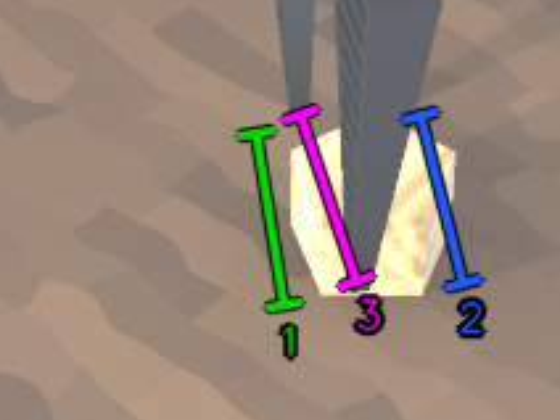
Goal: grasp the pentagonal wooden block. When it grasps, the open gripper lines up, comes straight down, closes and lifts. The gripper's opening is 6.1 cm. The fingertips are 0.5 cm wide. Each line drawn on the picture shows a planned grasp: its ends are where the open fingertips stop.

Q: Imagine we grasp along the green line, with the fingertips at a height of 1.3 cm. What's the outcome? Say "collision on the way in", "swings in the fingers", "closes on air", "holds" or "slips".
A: closes on air
